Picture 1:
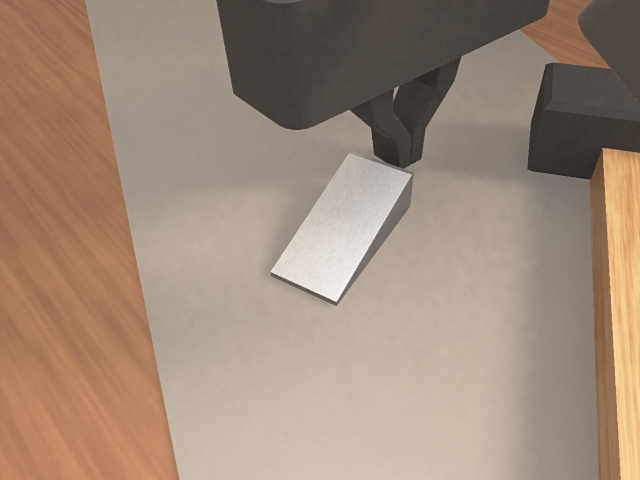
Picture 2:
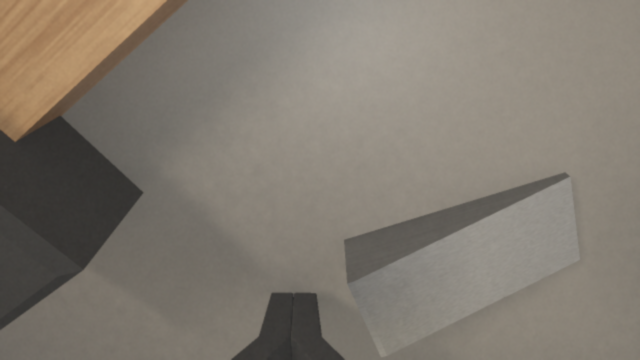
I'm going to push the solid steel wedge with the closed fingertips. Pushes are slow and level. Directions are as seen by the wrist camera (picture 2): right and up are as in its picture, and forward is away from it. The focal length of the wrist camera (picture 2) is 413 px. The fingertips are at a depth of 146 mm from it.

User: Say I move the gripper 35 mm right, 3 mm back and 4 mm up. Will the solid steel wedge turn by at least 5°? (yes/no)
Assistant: yes
